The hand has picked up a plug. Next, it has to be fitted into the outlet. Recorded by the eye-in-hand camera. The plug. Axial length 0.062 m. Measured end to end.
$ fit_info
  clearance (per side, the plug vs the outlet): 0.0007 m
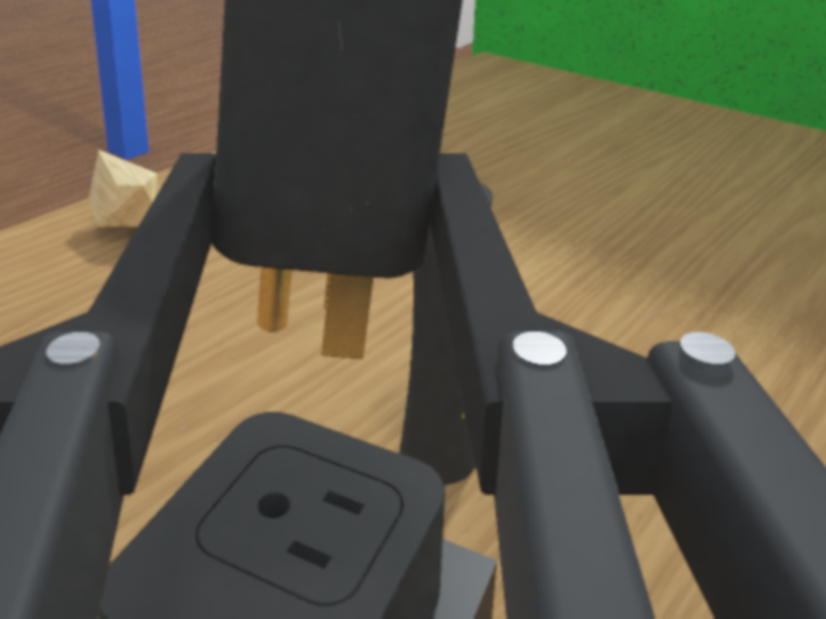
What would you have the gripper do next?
Swing the plug's top 6 degrees to the left, pivoting on its tip. Twist it 27 degrees clockwise, as seen from its top. Shift the plug 2.0 mm to the left and 5.1 mm away from the viewer. Then guide it straight in.
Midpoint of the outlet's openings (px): (301, 516)
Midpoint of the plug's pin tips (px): (309, 329)
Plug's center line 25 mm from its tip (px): (324, 182)
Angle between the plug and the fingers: 92 degrees
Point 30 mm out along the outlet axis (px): (298, 379)
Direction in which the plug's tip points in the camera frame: [-0.10, 0.94, 0.34]
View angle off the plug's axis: 57 degrees
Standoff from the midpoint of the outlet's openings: 43.4 mm
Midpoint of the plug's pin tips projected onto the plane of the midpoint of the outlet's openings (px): (313, 539)
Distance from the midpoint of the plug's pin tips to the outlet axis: 5.5 mm
